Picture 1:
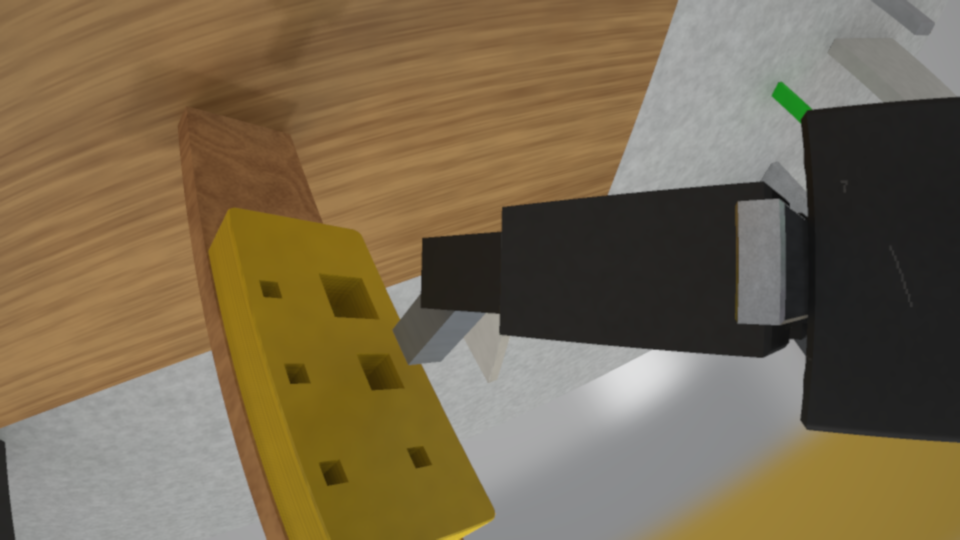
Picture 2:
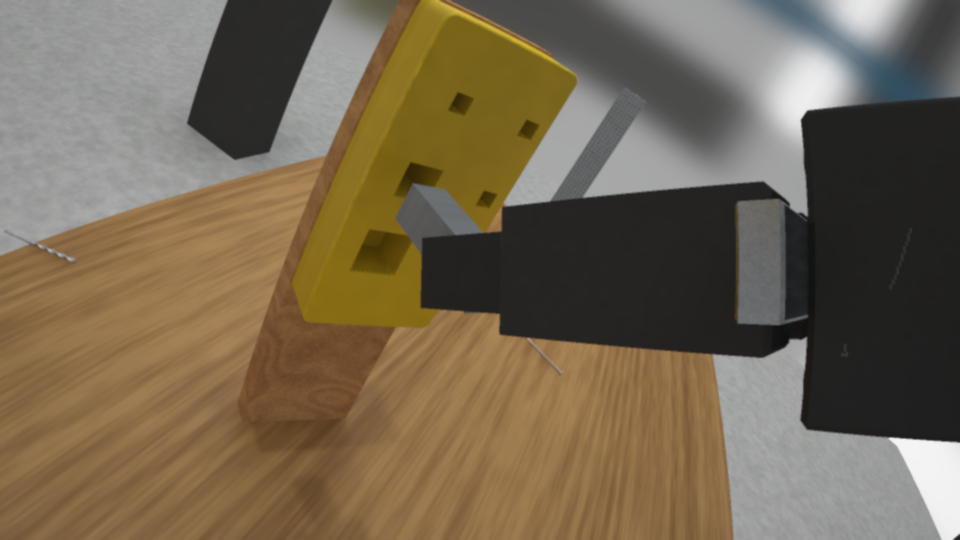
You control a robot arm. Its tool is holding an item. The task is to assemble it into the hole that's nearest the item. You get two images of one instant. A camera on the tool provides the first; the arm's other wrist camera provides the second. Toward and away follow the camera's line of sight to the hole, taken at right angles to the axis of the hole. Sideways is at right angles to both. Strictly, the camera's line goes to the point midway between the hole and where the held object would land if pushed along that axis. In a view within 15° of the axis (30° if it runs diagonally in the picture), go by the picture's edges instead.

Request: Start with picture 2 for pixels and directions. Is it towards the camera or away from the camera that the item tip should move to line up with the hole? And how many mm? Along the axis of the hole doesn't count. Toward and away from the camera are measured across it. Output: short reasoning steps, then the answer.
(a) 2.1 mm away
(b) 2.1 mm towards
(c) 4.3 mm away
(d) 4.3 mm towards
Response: Picture 2: tip at [420, 203], hole at [418, 183]
Picture 1: tip at [416, 346], hole at [380, 371]
Let g be the gap along the axis, d the offset away from picture 2's camera, and s the offset to the right in picture 2
s ≈ -3.4 mm
In picture 2 it looks 5.7 mm out along the axis: 0.64 g + 0.77 d + 0.01 s = 5.7
In picture 1 it looks 13.8 mm out along the axis: 0.75 g - 0.25 d - 0.61 s = 13.8
Solving: g = 14.2 mm, d = -4.3 mm
=> c
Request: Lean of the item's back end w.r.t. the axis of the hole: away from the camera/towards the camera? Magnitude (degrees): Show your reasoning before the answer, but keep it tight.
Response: Tip at [420, 203]
10 mm back along its center line: [434, 221]
If it were straight, that would be at [432, 221]
The difference has a component of 1.8 px away from the camera
At about 2.32 px/mm, that's 1.8 / 2.32 = 0.8 mm
Its back end leans asin(0.8 / 10) = 5° that way, so its tip points towards the camera
=> away, 5°
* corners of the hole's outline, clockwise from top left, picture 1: [356, 353], [389, 353], [404, 388], [371, 390]
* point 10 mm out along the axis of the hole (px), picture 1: [396, 354]
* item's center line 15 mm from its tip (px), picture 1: [440, 317]
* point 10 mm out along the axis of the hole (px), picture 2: [429, 199]
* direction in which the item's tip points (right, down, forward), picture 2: [-0.52, -0.65, 0.55]
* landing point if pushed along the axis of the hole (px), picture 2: [404, 180]
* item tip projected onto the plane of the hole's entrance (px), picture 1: [393, 370]
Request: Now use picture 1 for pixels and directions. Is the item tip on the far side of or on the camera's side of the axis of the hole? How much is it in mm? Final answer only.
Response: far side, 4.8 mm
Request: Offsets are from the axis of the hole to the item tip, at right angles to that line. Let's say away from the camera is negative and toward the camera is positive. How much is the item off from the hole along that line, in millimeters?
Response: -4.8 mm
